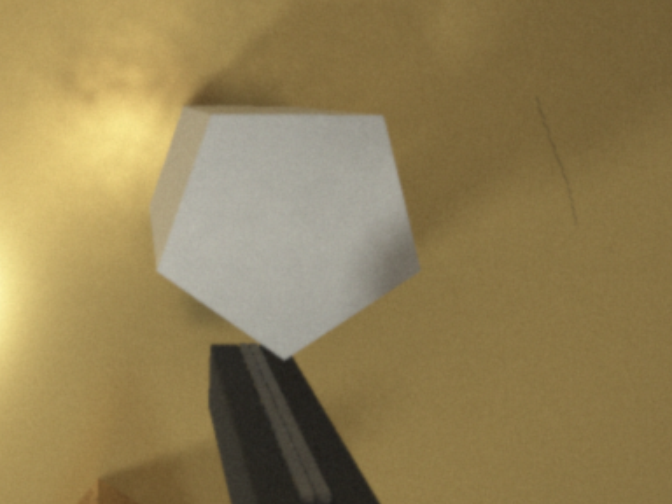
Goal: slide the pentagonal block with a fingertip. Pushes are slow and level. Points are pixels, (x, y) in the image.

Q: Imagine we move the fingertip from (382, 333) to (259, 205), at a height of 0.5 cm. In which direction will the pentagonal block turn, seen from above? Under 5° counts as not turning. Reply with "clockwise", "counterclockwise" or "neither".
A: neither
